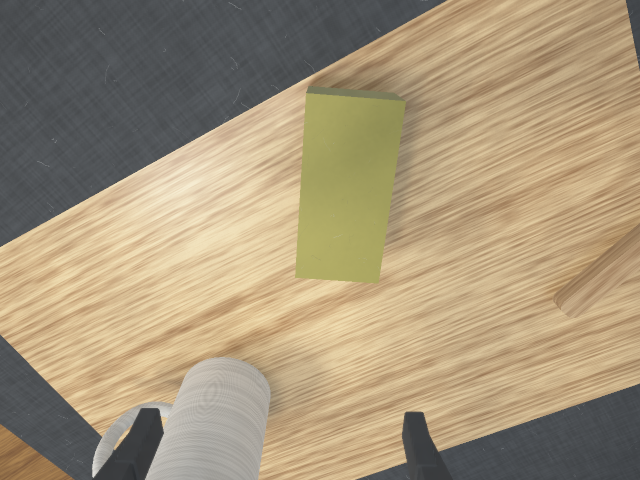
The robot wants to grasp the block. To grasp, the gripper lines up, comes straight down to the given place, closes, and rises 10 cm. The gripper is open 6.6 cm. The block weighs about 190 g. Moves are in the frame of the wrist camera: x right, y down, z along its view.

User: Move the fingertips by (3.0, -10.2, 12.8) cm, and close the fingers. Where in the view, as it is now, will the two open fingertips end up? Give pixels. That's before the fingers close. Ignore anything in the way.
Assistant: (296, 148) and (412, 149)

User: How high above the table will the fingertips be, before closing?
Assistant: 1.7 cm

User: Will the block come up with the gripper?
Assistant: Yes

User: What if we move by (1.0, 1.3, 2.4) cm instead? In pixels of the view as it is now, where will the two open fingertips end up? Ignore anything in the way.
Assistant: (220, 430) and (420, 433)

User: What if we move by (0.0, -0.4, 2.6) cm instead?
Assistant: (190, 375) and (388, 378)
